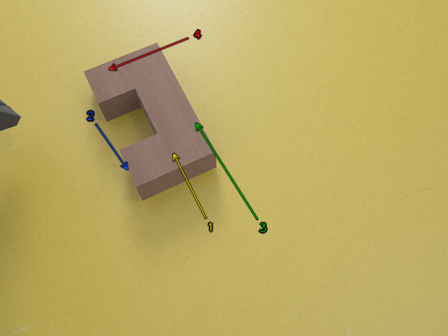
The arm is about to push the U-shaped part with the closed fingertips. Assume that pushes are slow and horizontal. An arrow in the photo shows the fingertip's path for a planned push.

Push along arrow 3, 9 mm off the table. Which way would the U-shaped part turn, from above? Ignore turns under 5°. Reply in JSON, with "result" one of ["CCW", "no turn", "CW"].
{"result": "CCW"}
